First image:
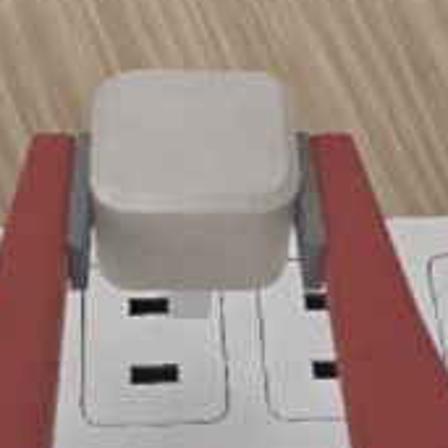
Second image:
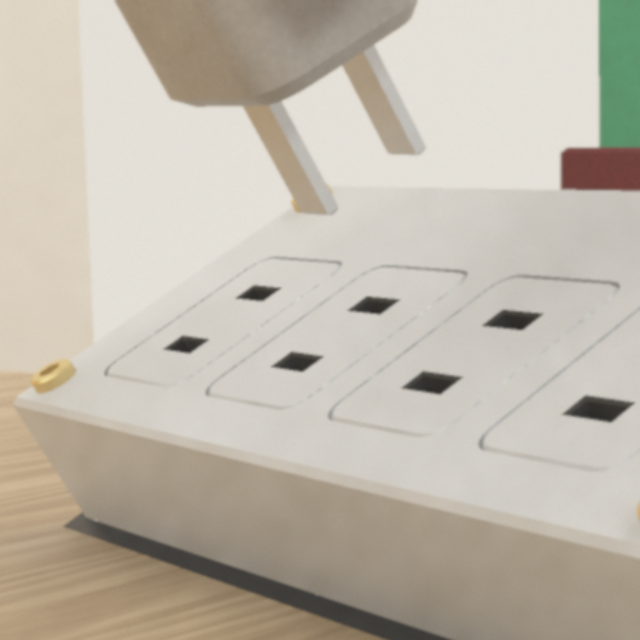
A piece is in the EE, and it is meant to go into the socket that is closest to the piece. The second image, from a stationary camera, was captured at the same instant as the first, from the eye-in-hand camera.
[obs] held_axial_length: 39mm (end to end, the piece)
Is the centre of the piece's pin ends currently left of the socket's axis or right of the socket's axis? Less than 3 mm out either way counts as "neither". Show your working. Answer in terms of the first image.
Leading end at [188, 279], socket at [153, 339]
Gap along the axis ≈ 21.3 mm
Pushed straight in, it lands at [185, 342]
Its miss has a component of 32.8 px right
Scale that way ≈ 5.87 px/mm
Offset = 32.8 / 5.87 = 5.6 mm
So: right

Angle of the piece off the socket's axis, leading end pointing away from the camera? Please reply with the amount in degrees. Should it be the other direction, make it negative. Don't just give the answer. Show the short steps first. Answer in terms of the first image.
If it were straight, the piece would be seen about 30° from end-on
It's seen about 30° from end-on
Its rear end leans 30 - 30 = 0°
So: 0

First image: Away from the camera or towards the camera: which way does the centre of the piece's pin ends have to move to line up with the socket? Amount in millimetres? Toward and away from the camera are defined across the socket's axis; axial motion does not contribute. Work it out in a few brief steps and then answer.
The first image: leading end at [188, 279], socket at [153, 339]
The second image: leading end at [365, 182], socket at [472, 350]
Let g be the gap along the axis, d the offset away from the first image's camera, and s the offset to the right in the first image
s ≈ 5.6 mm
In the first image it looks 9.1 mm out along the axis: 0.46 g + 0.89 d - 0.03 s = 9.1
In the second image it looks 21.8 mm out along the axis: 0.93 g - 0.15 d + 0.33 s = 21.8
Solving: g = 21.4 mm, d = -0.6 mm
So: away, 0.6 mm
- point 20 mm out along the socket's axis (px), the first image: [152, 280]
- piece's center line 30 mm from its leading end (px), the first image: [192, 167]
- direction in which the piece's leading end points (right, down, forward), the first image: [0.00, 0.62, 0.78]
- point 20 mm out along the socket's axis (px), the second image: [391, 197]
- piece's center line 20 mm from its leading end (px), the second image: [278, 19]
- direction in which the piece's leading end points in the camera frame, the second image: [0.40, 0.81, 0.43]
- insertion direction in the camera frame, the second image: [0.40, 0.81, 0.43]
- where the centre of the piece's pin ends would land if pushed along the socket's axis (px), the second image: [450, 343]

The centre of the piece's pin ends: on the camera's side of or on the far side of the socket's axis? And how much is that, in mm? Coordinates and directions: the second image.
far side, 5.3 mm
